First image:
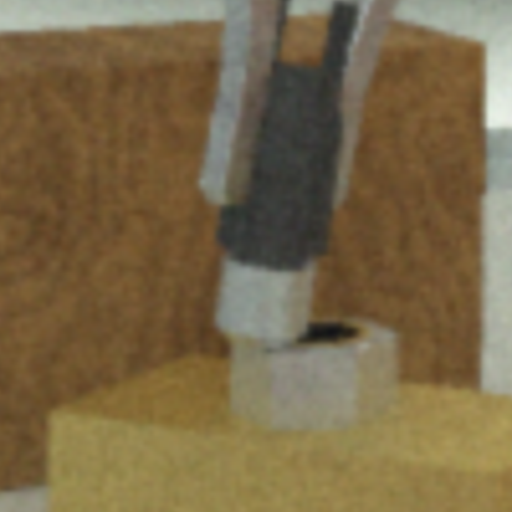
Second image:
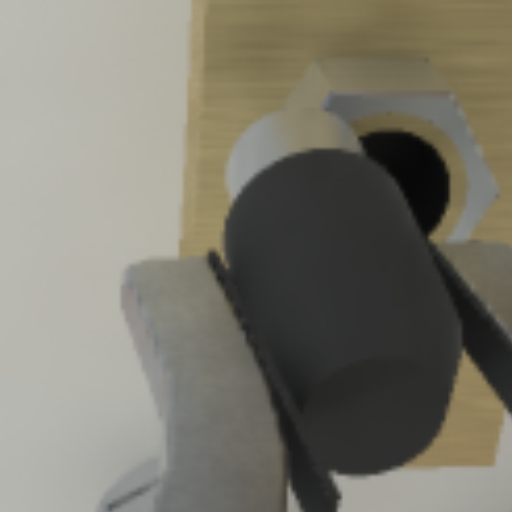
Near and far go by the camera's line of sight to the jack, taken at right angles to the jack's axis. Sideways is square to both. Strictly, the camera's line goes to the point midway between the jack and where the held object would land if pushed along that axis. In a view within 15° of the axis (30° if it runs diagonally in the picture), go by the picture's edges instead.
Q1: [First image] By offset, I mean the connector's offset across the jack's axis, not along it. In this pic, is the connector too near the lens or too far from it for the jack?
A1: Too near
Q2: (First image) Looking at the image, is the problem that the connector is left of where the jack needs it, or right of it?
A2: It's left of it.
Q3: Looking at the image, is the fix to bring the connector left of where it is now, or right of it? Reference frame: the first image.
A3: The fix is to bring it right.
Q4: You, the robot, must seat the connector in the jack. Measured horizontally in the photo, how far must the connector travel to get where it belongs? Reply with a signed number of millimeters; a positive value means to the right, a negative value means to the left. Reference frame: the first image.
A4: +8.1 mm
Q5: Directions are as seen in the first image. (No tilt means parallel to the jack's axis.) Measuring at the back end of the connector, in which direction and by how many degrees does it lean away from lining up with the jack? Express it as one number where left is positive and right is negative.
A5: -6.6°
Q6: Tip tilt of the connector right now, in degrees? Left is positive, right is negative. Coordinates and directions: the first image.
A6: +6.6°
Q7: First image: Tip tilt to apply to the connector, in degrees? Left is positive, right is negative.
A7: -6.6°
